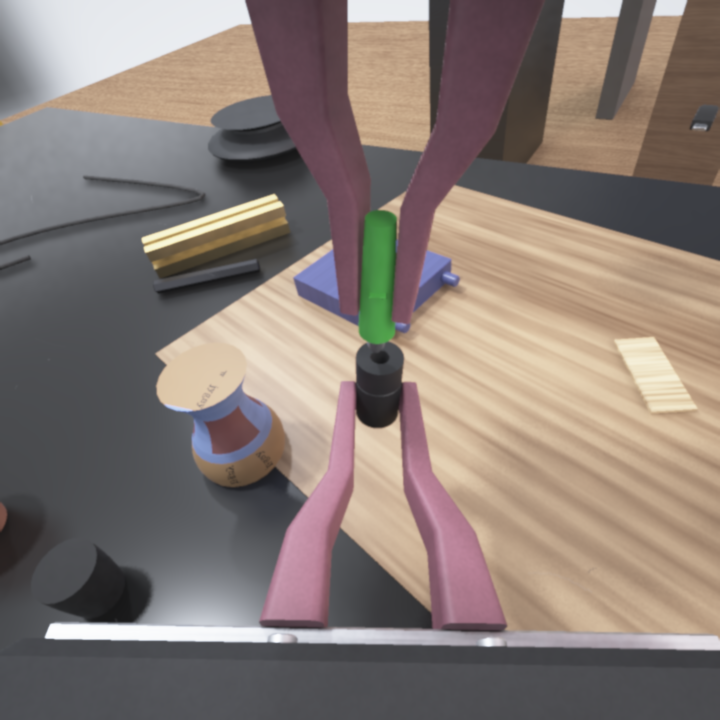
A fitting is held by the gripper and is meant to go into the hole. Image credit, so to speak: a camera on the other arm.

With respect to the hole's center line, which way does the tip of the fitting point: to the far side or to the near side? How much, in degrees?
2.5° to the far side

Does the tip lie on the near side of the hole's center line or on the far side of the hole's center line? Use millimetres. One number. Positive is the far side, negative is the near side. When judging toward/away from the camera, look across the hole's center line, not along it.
-0.4

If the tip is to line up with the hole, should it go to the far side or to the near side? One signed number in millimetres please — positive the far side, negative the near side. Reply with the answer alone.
0.4

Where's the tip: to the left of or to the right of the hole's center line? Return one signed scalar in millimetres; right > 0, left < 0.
-1.2

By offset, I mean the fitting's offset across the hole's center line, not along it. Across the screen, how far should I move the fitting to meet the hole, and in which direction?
1.2 mm to the right
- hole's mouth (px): (380, 356)
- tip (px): (375, 350)
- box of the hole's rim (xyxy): [370, 350, 389, 363]
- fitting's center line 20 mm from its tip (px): (378, 290)
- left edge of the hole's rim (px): (370, 356)
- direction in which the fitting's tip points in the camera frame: [0.00, 0.66, 0.75]
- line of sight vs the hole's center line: 44.0°
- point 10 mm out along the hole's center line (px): (381, 328)

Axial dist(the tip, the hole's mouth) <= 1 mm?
no
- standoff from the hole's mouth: 2.8 mm
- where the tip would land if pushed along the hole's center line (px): (375, 357)
